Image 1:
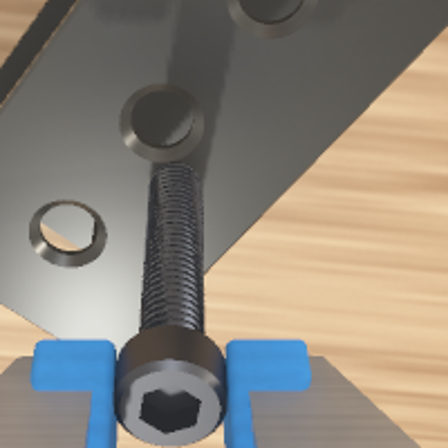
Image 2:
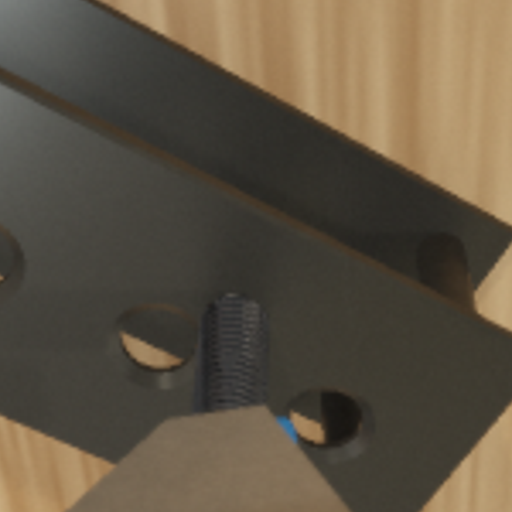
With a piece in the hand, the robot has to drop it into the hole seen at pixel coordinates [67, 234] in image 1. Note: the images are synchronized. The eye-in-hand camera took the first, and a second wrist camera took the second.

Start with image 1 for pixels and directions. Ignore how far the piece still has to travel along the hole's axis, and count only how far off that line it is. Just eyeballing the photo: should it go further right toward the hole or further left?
It should go further left.

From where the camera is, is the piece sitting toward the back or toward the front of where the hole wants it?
front
